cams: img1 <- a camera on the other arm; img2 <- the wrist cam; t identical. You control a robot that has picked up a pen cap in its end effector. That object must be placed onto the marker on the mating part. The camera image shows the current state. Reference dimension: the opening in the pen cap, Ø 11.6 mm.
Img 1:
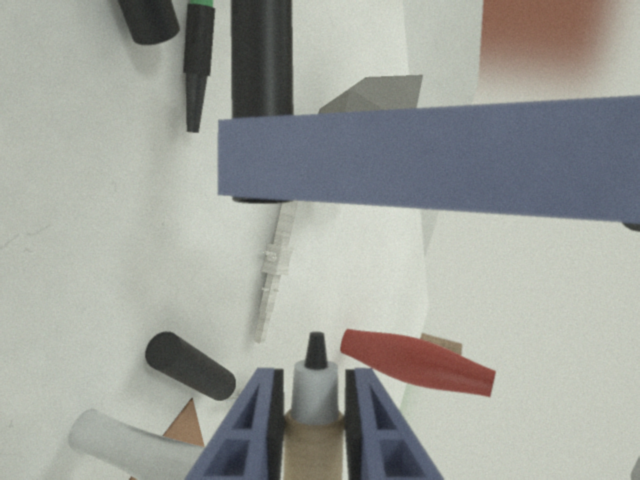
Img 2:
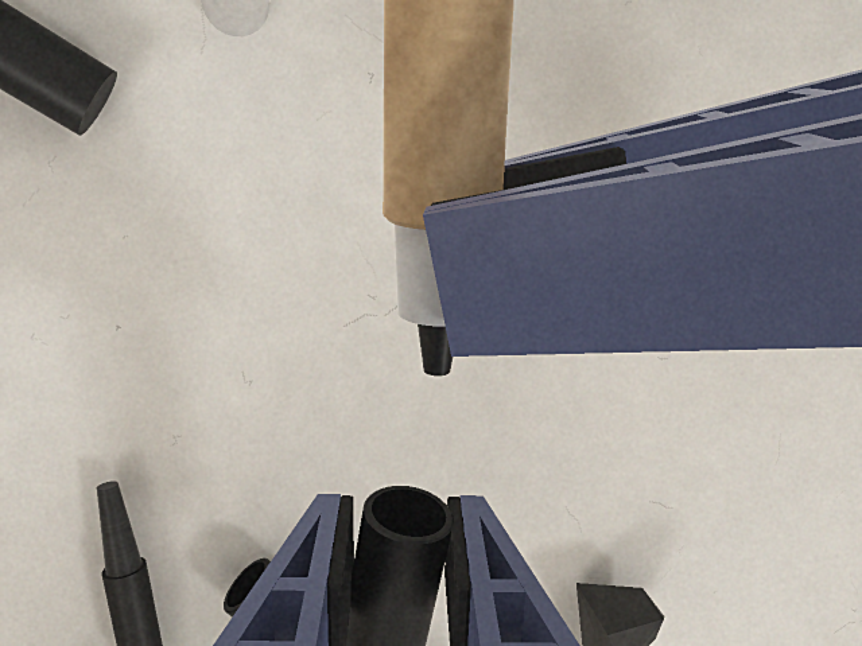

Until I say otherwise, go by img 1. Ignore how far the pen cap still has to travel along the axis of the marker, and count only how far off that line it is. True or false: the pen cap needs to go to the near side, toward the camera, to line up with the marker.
True
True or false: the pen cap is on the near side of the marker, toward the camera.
False
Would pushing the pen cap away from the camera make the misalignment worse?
Yes
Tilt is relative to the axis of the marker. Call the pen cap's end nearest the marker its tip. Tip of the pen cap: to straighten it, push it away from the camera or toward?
Away
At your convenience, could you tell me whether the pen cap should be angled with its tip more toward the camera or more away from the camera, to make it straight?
Away
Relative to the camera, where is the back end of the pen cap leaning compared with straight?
Away from the camera
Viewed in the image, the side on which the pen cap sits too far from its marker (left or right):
Left
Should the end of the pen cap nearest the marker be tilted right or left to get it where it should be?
left
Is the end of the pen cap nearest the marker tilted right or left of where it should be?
right
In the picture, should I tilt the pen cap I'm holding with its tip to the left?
Yes
